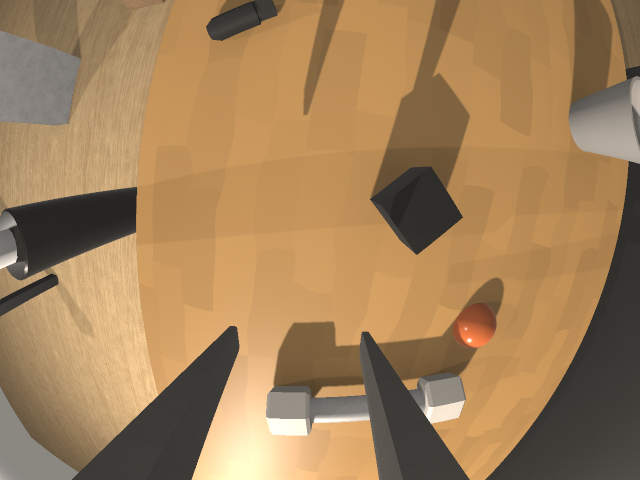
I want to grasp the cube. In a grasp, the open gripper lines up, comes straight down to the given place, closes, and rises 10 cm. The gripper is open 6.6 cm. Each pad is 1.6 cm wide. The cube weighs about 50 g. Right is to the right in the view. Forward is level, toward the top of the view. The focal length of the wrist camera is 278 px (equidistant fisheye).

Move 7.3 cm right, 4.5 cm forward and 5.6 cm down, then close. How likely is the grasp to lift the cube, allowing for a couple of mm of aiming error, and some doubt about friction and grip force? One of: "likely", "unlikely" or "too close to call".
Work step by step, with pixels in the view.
Open fingertips: (363, 234) and (452, 237)
Their height above the table: 1.3 cm
Way in: clear.
The fingers overlap it by 2.5 cm from their tips.
They meet a corner or a slope.
That's too steep for friction to hold.
Answer: unlikely

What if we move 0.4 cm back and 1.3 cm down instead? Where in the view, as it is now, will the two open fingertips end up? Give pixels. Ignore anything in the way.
(245, 330) and (357, 335)

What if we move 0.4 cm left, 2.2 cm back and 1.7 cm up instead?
(228, 385) and (352, 392)
